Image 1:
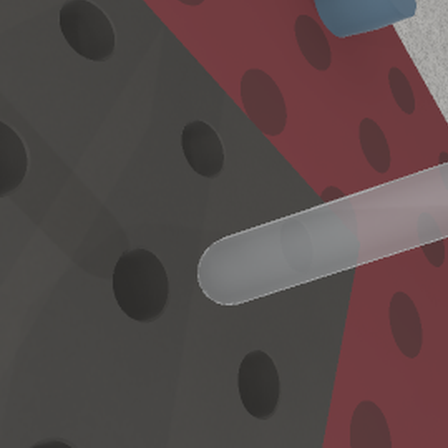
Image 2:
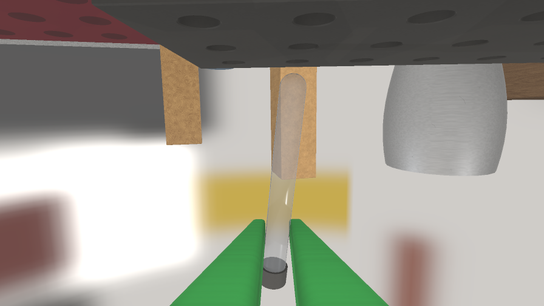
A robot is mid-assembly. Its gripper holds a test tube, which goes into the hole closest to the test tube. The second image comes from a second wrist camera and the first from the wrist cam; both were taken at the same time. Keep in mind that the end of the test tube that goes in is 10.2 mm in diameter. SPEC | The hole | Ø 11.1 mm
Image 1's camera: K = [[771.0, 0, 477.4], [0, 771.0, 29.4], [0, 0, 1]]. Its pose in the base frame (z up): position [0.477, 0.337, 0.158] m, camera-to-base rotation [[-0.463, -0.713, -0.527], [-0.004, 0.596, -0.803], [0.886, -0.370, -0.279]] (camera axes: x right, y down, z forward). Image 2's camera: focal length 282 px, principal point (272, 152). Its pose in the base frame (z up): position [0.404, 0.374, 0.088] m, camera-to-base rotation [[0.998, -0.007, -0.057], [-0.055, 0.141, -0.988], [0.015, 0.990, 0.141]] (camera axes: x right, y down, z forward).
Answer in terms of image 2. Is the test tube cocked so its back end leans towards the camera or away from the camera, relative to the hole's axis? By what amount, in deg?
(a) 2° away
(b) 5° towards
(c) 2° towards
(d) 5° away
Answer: d
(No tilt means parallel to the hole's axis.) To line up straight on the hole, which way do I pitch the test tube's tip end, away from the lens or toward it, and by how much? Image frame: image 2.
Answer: Away from the lens, 5°
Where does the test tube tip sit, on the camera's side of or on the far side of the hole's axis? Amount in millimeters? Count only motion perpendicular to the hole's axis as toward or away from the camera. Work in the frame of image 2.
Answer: 0 mm
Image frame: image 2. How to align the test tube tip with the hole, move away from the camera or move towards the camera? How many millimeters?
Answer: 0 mm
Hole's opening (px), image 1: (143, 283)
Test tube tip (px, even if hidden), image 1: (204, 279)
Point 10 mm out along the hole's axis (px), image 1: (193, 265)
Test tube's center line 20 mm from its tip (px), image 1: (321, 241)
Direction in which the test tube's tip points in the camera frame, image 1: [-0.93, 0.34, 0.15]
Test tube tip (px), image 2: (294, 73)
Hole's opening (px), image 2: (303, 47)
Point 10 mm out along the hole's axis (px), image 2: (303, 74)
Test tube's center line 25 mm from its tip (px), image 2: (287, 138)
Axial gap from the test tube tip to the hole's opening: 9 mm
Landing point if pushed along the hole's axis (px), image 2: (294, 47)
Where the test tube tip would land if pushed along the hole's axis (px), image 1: (157, 296)
